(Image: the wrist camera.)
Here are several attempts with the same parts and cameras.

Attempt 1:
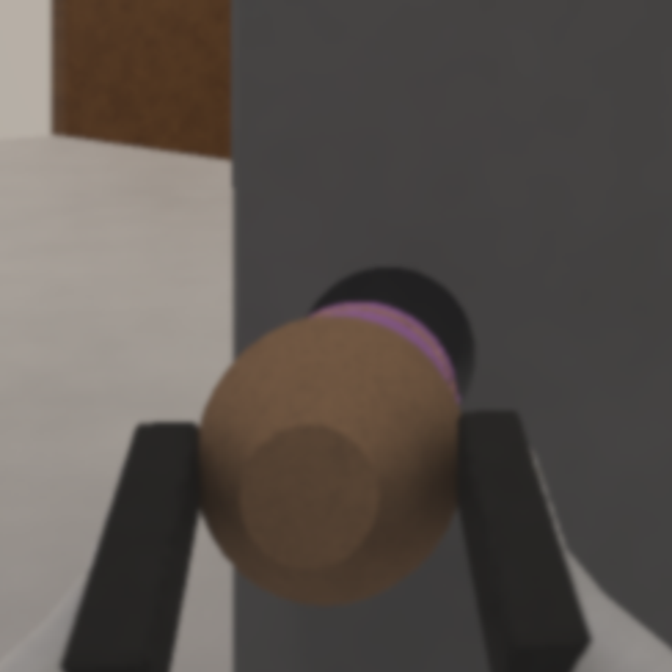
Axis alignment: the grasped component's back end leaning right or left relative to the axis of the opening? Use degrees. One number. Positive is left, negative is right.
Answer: 7.6
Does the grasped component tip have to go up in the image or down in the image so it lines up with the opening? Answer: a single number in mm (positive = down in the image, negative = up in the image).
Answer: -0.1
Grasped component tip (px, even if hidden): [365, 393]
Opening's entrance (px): [386, 357]

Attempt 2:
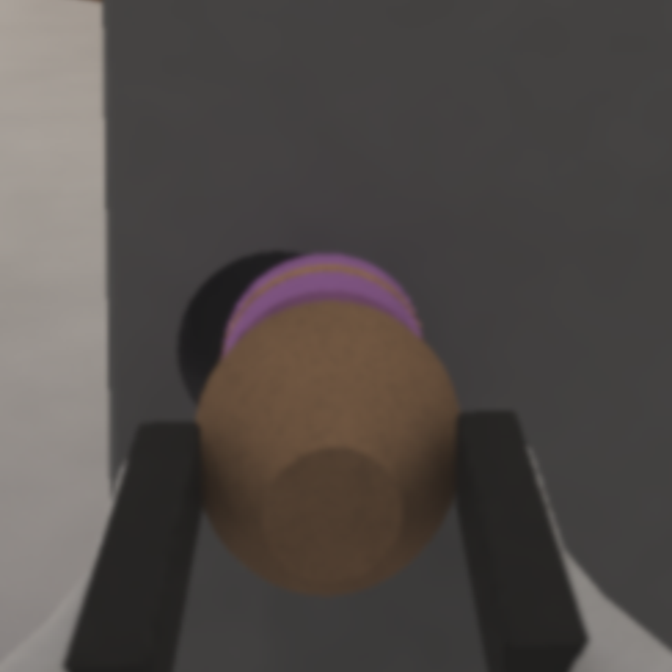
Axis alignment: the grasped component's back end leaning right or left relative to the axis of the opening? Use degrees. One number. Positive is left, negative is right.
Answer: -1.2
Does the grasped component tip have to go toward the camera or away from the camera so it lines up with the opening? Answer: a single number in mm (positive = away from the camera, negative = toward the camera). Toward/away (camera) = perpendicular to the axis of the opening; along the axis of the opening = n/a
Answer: 1.7
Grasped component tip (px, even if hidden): [323, 333]
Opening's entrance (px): [276, 347]

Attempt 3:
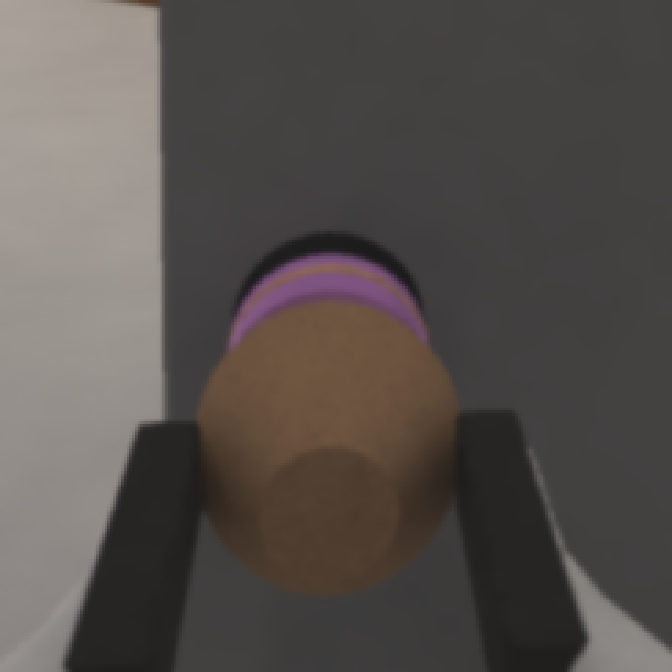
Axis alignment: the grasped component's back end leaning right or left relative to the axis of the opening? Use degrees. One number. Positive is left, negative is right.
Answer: 0.0
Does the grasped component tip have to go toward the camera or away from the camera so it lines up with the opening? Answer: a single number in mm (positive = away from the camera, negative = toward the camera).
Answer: 0.0
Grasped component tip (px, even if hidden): [328, 334]
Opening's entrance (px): [328, 326]

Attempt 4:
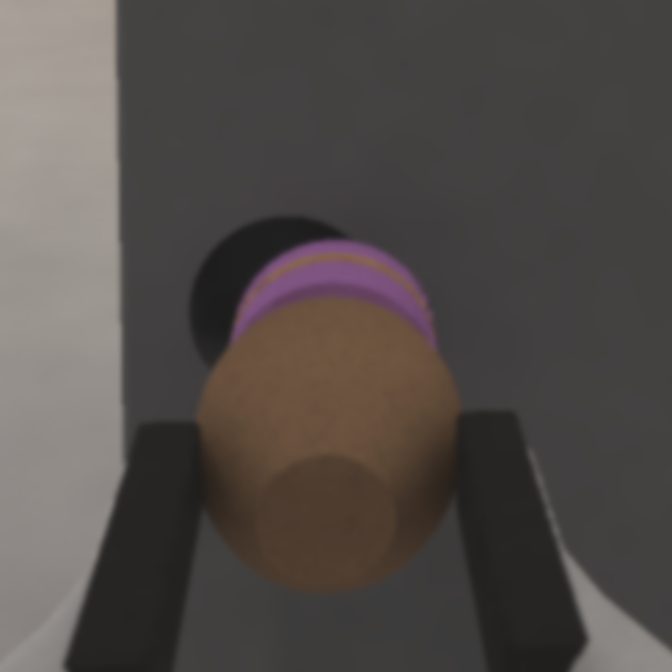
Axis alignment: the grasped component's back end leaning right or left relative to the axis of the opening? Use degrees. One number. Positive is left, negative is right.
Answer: 0.9
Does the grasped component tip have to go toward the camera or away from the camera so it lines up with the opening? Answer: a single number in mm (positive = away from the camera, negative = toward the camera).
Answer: 0.4
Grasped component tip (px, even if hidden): [335, 315]
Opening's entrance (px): [286, 310]

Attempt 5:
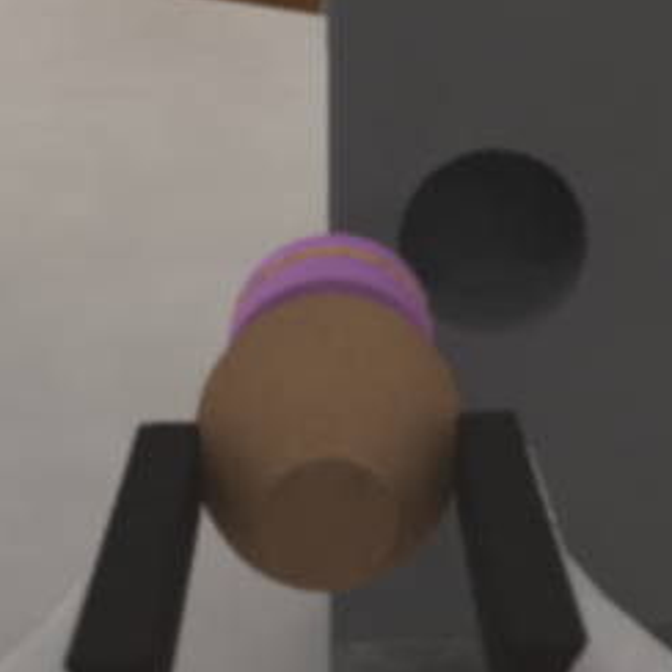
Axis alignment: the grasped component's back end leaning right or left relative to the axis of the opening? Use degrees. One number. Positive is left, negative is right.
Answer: 1.6
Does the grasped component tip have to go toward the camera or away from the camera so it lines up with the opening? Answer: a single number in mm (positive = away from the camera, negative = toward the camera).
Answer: -2.0
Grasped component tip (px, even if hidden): [331, 306]
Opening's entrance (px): [493, 243]

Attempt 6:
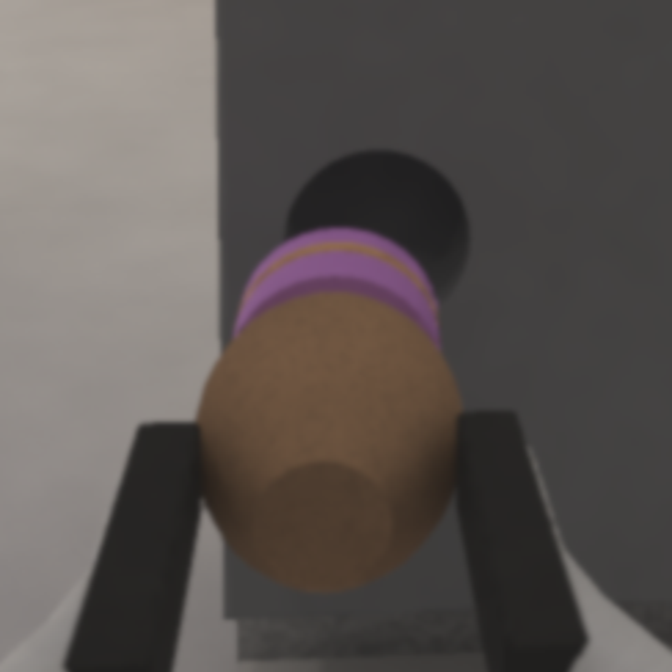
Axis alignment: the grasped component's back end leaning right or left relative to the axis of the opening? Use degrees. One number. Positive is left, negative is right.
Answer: 1.6
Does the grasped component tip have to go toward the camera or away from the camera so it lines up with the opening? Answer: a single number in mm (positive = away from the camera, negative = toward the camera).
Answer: -3.2
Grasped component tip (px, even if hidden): [341, 299]
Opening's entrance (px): [377, 240]

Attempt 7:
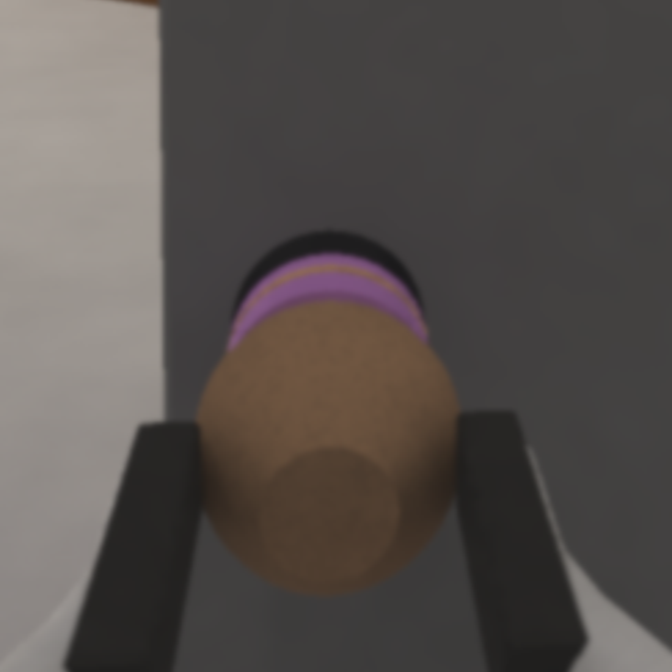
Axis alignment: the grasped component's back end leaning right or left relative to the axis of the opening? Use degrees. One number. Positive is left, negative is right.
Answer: 0.0
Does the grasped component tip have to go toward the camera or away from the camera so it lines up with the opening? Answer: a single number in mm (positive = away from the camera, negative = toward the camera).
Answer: -0.1
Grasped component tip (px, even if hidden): [329, 334]
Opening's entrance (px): [328, 325]

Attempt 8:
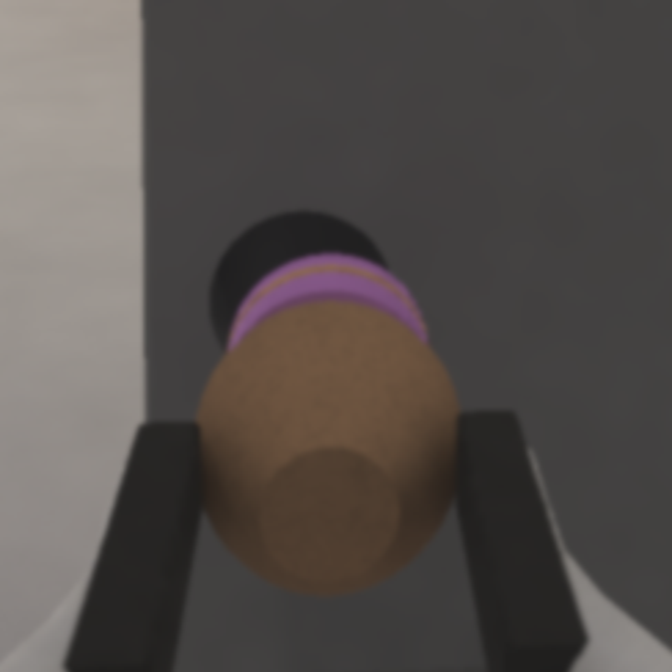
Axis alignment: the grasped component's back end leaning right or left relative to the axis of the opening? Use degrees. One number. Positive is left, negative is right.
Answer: 0.2
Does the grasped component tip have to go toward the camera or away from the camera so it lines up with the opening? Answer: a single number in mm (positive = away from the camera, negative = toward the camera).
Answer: -0.1
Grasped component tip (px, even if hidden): [328, 334]
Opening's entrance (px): [302, 301]
